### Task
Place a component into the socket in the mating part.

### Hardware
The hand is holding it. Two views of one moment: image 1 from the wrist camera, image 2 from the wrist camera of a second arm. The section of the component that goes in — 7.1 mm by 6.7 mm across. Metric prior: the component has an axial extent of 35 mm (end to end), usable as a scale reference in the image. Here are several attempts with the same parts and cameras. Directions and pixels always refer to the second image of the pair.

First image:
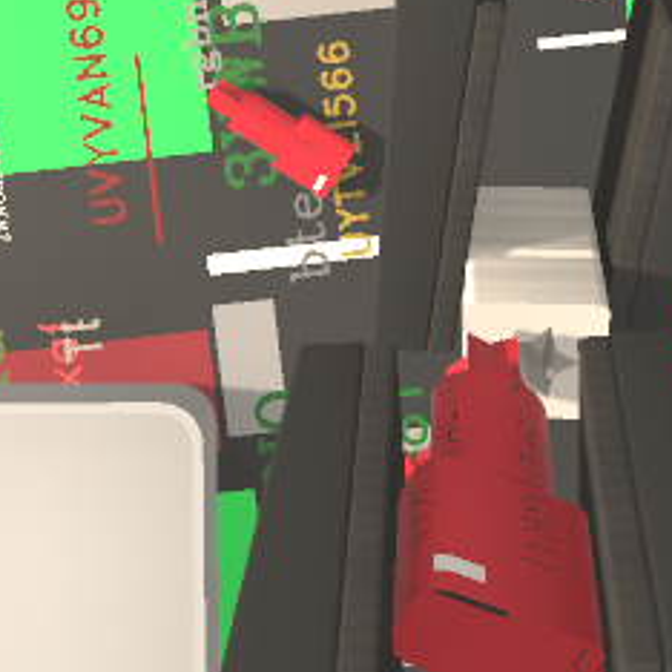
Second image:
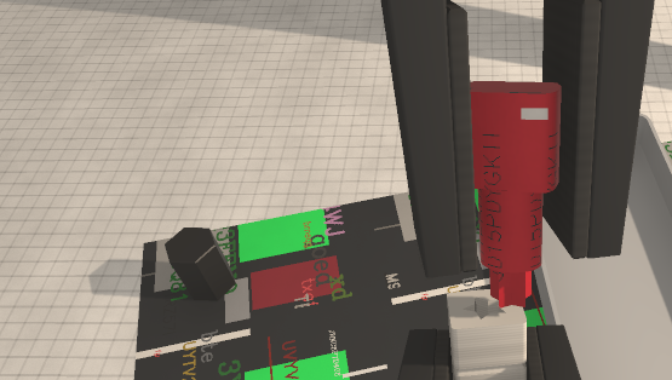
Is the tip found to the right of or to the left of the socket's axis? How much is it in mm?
Right, 5 mm
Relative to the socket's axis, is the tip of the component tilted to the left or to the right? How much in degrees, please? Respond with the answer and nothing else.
0°
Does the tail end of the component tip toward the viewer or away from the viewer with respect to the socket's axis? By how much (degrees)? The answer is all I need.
0°
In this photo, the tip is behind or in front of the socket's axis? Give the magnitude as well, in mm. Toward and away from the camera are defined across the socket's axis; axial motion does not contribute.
In front, 1 mm
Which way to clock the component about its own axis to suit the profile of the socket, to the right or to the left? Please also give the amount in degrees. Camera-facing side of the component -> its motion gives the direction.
Right, 24°
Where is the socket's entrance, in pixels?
[485, 307]
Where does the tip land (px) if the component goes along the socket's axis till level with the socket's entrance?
[511, 308]
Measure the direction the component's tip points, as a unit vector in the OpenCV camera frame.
[0.05, 0.87, 0.50]
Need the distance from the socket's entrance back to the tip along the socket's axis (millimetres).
2 mm

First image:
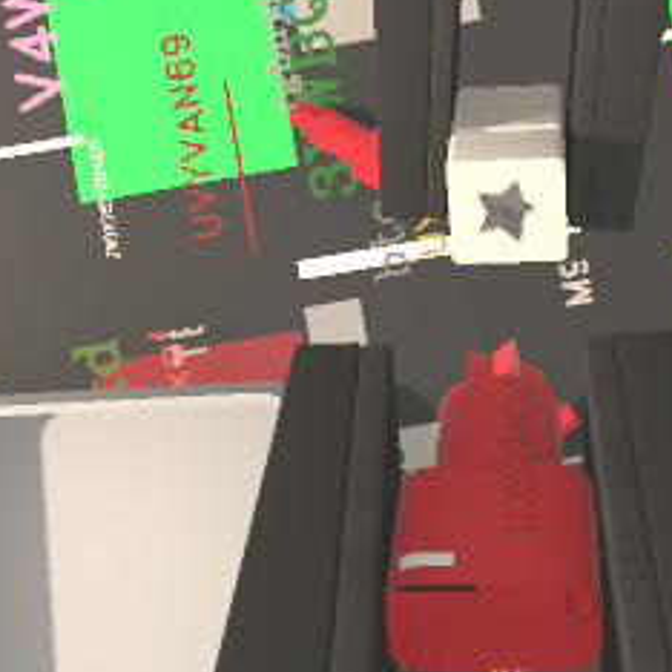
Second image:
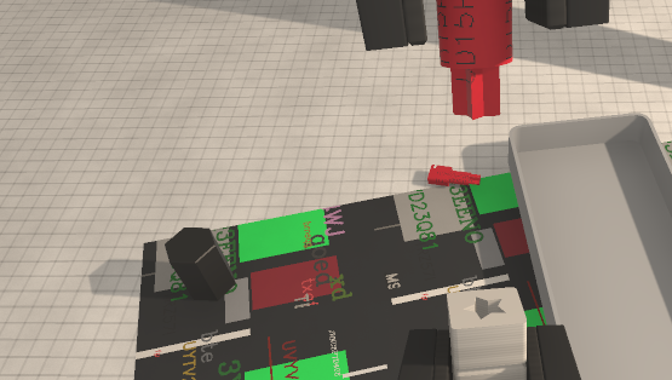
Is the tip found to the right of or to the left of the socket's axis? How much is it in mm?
0 mm
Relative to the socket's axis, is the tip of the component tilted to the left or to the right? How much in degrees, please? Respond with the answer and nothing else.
0°
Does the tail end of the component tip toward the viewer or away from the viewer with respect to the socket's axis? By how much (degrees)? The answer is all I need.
Toward, 2°
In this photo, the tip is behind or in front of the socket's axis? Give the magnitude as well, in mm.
0 mm
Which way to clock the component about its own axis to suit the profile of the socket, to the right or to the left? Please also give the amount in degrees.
Right, 1°
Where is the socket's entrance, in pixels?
[485, 307]
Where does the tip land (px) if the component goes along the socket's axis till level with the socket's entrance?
[485, 307]
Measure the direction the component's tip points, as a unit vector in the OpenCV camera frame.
[0.05, 0.85, 0.53]
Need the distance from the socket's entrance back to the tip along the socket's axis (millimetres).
34 mm

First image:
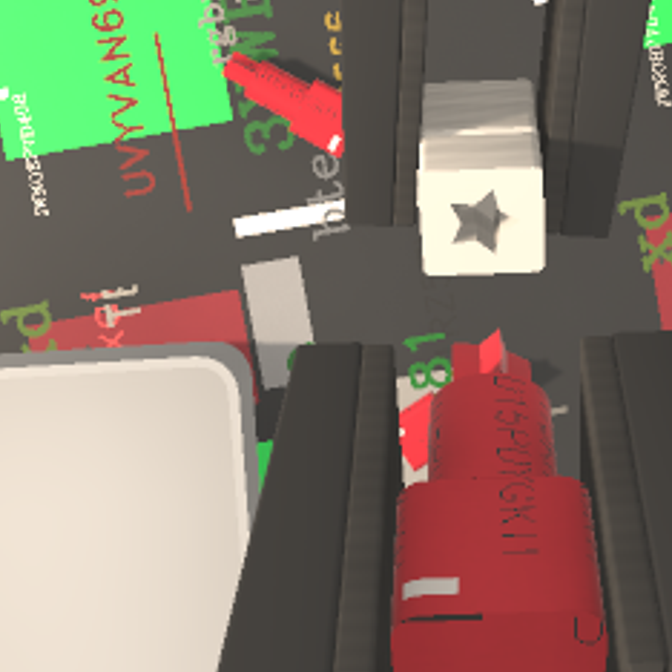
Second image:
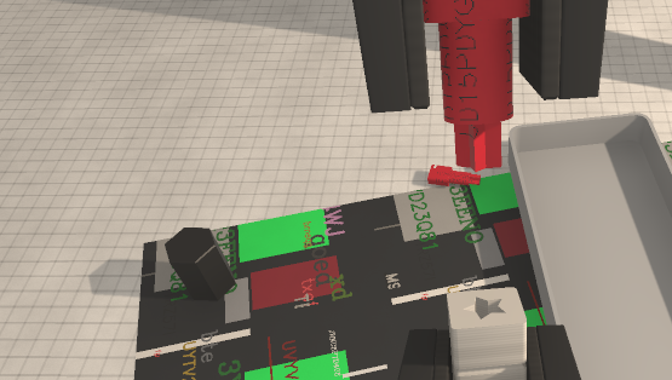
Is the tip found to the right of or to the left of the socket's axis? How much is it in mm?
0 mm
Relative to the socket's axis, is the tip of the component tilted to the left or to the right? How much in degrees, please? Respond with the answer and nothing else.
0°
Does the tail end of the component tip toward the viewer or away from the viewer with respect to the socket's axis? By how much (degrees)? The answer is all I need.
0°
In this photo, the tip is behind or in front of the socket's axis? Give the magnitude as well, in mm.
0 mm
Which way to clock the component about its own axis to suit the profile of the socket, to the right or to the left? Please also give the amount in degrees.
0°
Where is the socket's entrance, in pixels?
[485, 307]
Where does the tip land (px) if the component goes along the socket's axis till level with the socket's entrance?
[485, 307]
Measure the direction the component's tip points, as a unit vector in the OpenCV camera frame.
[0.05, 0.87, 0.50]
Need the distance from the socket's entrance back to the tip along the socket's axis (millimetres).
26 mm

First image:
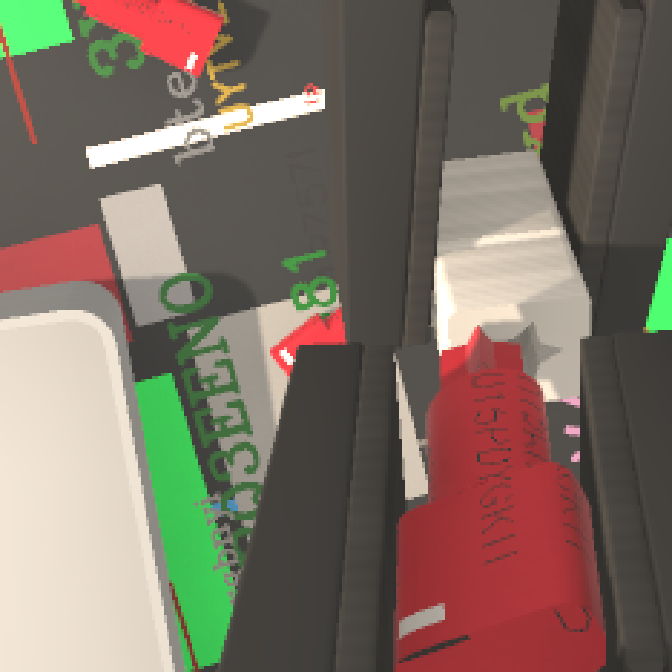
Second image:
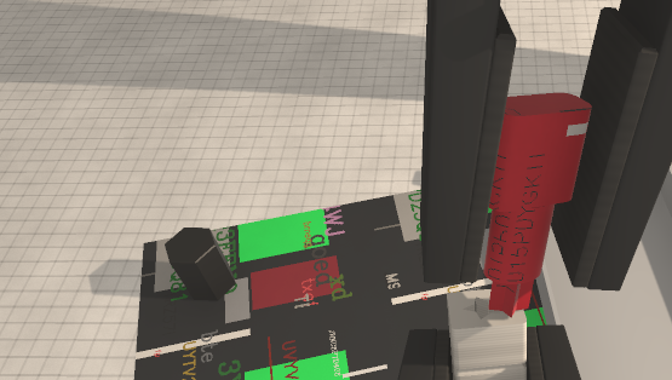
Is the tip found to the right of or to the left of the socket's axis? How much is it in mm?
Right, 4 mm
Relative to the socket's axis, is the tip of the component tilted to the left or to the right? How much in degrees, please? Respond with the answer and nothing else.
Left, 8°
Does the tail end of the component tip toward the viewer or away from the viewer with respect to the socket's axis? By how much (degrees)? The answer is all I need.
Toward, 6°
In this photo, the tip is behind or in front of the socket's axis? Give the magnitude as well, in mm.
In front, 1 mm
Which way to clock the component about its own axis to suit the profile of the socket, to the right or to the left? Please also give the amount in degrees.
Left, 22°
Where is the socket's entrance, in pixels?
[485, 307]
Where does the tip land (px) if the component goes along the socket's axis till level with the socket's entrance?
[506, 308]
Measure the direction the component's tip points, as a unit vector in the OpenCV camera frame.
[-0.09, 0.81, 0.58]
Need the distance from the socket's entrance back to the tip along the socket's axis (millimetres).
1 mm

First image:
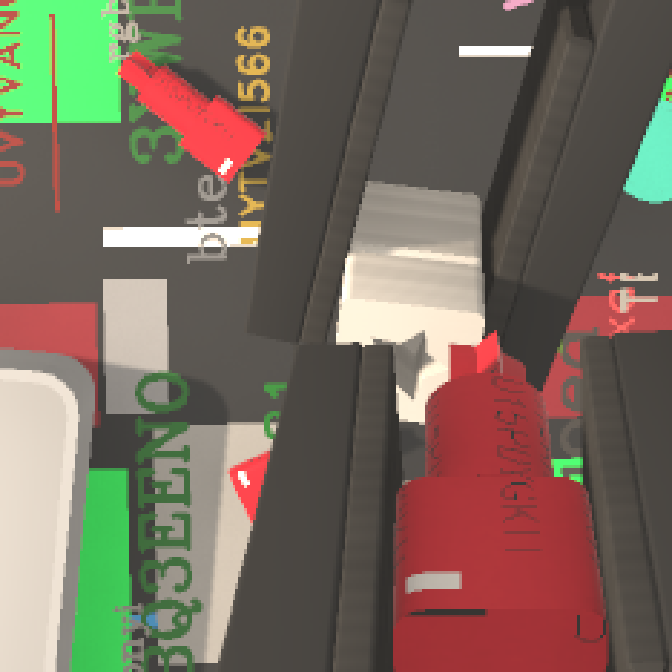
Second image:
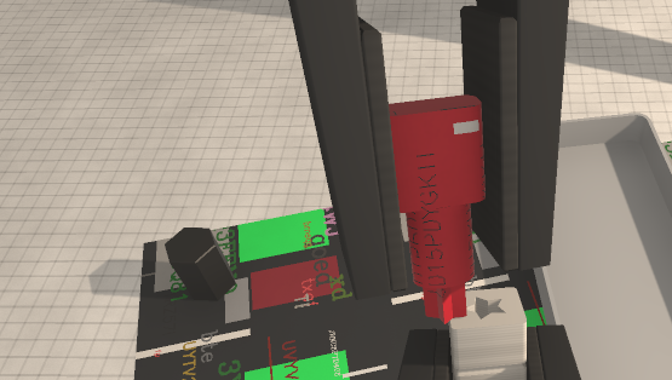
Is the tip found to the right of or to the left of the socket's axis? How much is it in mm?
Left, 7 mm
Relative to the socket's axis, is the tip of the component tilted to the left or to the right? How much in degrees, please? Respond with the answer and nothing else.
Right, 1°
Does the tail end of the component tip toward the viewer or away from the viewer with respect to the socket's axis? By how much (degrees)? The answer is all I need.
Toward, 1°
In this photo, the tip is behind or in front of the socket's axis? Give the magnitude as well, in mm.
In front, 2 mm
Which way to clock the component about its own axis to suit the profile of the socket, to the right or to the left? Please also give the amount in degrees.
Left, 8°
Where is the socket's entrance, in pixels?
[485, 307]
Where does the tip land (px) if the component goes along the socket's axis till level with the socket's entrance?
[447, 314]
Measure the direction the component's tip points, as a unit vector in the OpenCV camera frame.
[0.06, 0.86, 0.51]
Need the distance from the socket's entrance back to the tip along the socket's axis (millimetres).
0 mm
